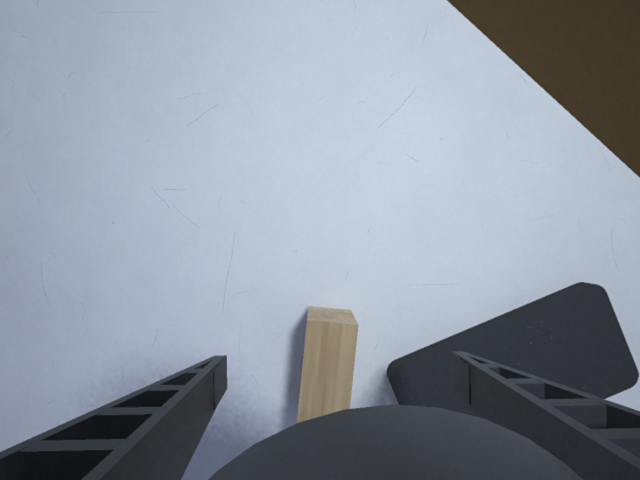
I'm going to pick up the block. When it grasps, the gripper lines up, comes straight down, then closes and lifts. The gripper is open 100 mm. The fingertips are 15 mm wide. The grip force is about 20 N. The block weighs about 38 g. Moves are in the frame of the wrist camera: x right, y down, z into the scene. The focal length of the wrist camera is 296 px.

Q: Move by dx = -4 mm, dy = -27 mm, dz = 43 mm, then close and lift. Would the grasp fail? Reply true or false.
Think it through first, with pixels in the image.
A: Open fingertips: (243, 293) and (412, 291)
Their height above the table: 19 mm
Way in: clear.
Between the pads: nothing. They close 5 mm to the side of it.
Answer: true
